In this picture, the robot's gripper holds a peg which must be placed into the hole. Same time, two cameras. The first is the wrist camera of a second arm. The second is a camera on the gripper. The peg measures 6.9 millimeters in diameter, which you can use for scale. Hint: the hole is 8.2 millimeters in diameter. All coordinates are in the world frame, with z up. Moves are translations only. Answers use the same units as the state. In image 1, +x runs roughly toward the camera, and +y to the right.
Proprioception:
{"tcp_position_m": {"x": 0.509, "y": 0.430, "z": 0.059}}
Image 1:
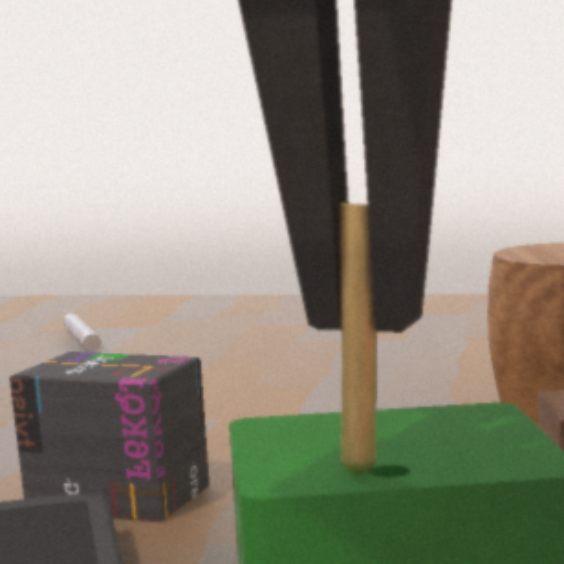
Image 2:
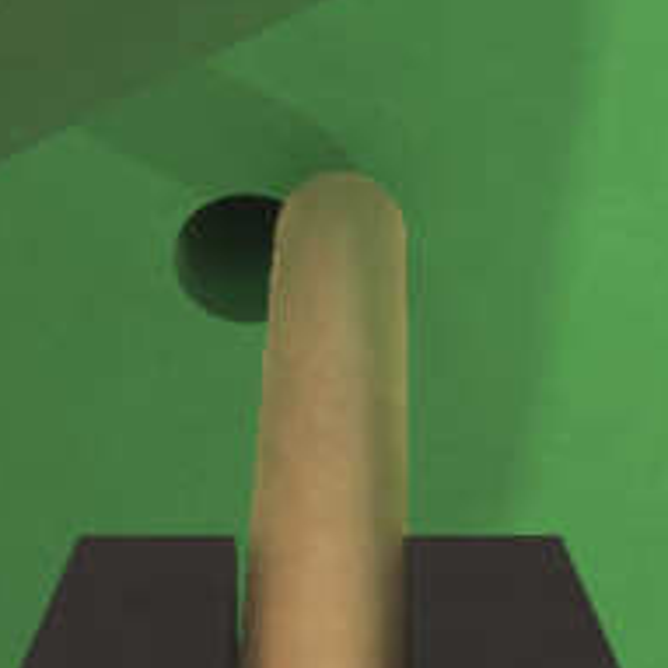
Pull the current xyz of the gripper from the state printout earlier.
{"x": 0.509, "y": 0.430, "z": 0.059}
